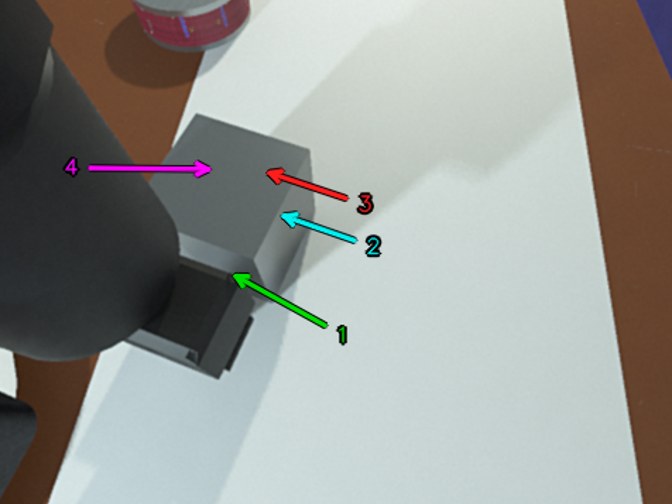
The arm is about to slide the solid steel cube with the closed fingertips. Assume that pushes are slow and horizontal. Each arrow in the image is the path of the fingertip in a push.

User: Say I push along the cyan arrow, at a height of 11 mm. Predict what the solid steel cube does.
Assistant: It slides, and turns counterclockwise by about 20° (seen from above).
